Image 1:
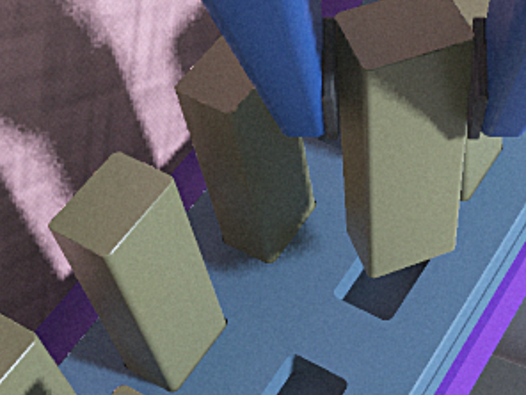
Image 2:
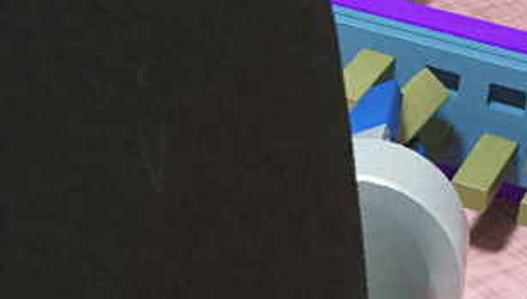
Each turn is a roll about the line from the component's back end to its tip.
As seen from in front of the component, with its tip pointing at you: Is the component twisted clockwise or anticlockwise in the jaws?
clockwise

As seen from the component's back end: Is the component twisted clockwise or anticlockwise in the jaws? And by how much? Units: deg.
23° anticlockwise

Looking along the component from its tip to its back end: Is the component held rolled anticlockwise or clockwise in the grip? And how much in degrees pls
23° clockwise

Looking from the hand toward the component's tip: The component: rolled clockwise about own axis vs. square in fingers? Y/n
no
